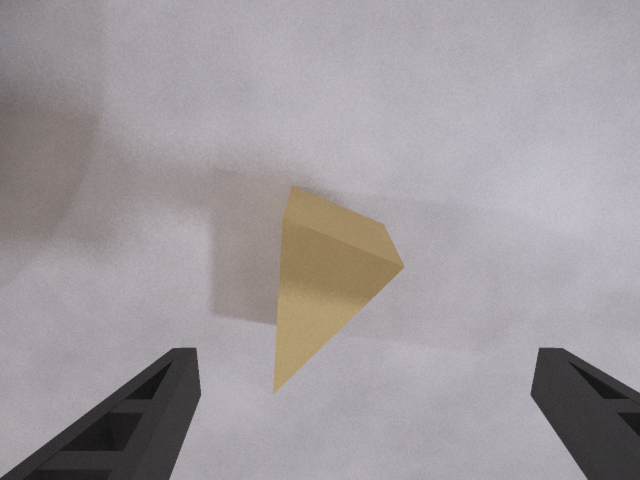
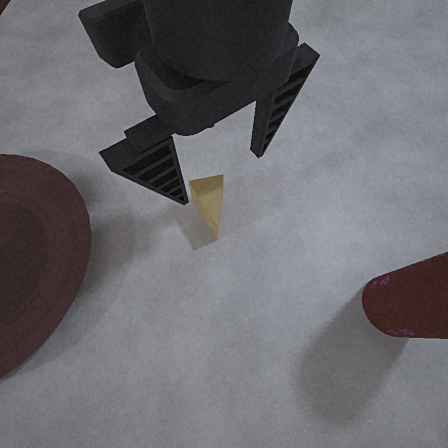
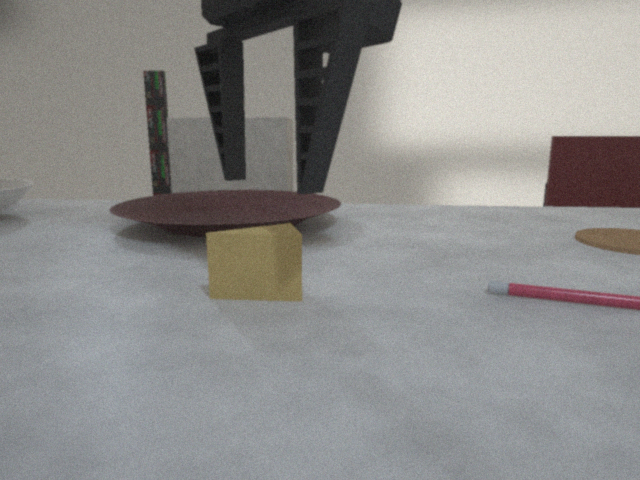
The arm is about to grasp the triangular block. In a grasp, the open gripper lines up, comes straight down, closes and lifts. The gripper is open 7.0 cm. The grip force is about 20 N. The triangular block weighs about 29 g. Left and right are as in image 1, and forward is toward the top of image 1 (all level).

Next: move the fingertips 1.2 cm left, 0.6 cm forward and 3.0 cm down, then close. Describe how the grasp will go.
It's held firmly, and lifts cleanly.

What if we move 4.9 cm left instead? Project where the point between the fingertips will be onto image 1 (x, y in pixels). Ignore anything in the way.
(133, 371)

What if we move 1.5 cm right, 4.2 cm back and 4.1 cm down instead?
(396, 403)

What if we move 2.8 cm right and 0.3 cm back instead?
(498, 385)

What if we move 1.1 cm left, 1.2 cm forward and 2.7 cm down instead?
(313, 270)

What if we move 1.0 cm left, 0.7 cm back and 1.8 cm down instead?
(317, 352)
